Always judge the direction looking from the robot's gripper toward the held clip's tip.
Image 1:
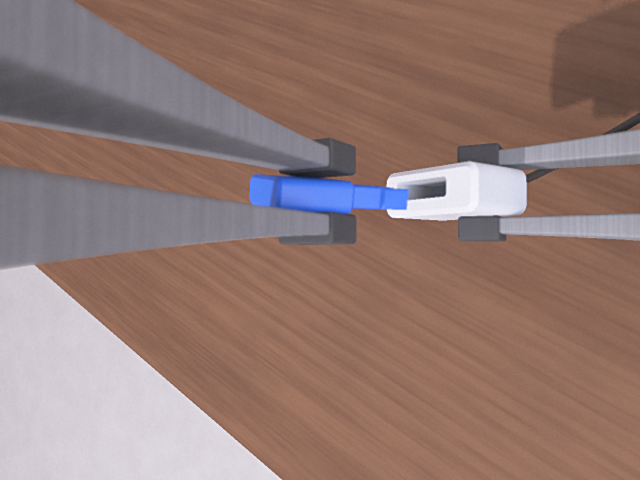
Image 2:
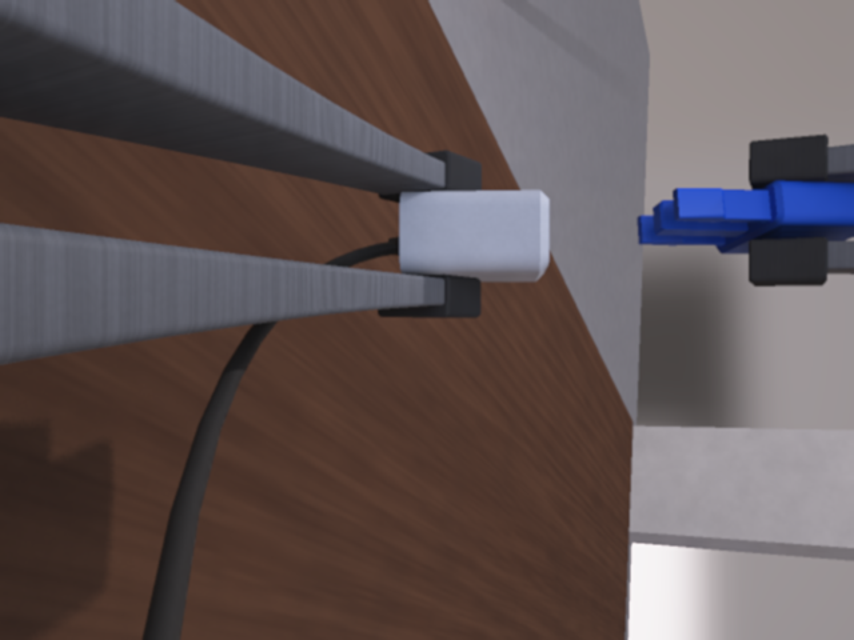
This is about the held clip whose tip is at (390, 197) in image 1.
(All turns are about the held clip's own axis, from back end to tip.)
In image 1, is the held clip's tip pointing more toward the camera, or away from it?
away

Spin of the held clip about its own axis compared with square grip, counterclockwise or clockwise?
clockwise

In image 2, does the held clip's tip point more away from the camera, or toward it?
toward

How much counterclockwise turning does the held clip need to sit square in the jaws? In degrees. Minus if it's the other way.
10
